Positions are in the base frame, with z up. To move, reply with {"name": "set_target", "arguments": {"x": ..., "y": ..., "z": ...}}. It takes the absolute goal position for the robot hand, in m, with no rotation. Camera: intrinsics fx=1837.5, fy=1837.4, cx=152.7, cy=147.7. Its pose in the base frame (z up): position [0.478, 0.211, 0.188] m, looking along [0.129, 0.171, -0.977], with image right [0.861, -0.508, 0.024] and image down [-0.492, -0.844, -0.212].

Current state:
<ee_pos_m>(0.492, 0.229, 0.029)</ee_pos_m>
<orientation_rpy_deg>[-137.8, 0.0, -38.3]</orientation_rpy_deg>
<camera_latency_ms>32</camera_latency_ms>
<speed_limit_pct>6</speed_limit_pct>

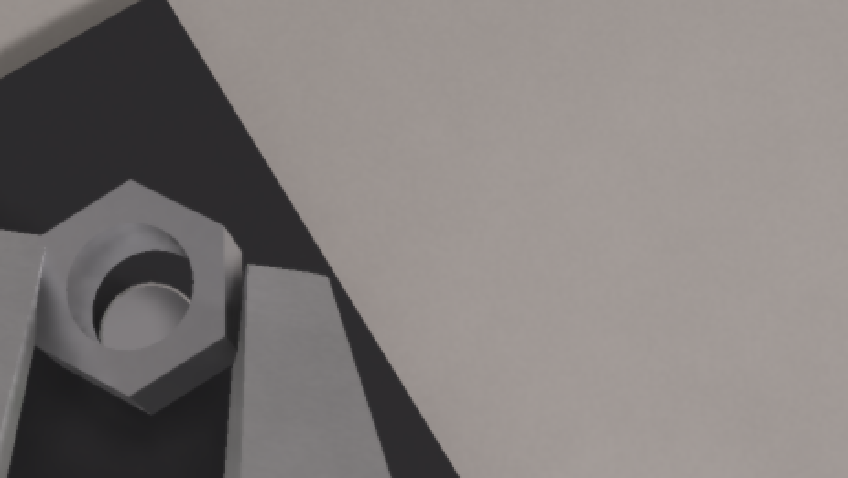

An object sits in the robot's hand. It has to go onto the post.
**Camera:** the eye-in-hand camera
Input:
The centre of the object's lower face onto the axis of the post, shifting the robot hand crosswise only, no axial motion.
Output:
{"name": "set_target", "arguments": {"x": 0.492, "y": 0.228, "z": 0.029}}

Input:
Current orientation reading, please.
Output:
[-137.8, 0.0, -38.3]
